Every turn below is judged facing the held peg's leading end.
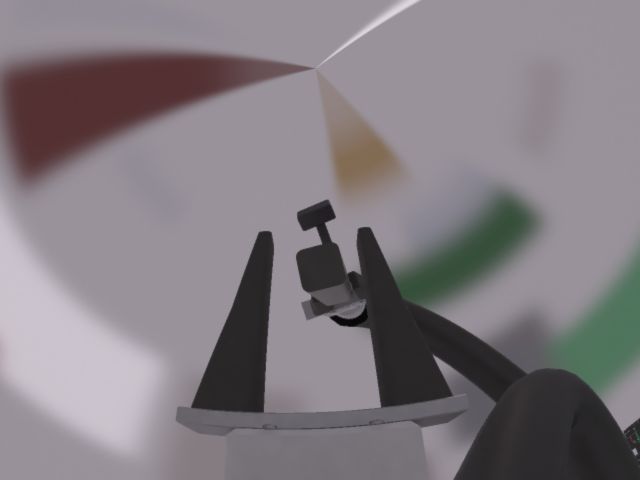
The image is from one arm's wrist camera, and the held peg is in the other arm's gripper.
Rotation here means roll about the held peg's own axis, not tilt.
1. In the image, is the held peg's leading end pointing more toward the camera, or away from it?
toward

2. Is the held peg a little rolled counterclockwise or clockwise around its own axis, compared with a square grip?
clockwise
